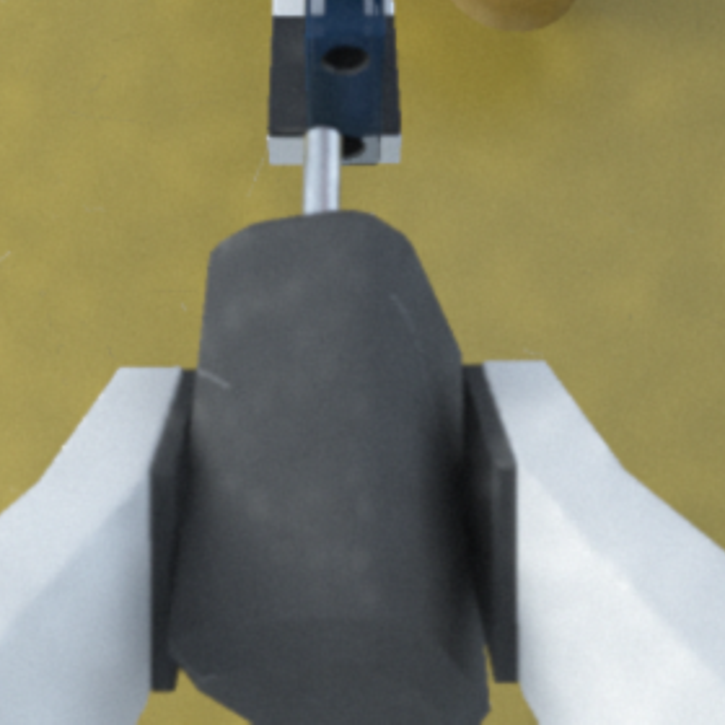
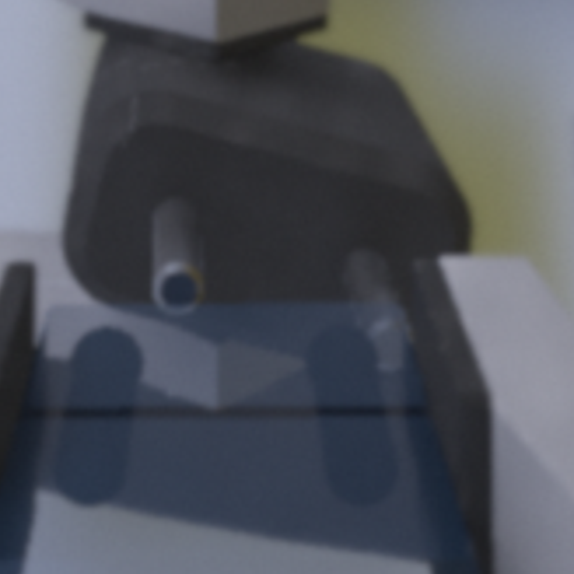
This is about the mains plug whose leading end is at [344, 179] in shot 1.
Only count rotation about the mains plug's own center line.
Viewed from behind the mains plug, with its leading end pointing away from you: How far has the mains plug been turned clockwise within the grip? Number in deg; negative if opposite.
-16
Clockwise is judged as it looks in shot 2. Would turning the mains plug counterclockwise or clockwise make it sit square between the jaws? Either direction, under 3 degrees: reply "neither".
Counterclockwise
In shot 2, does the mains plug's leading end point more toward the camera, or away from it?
Toward
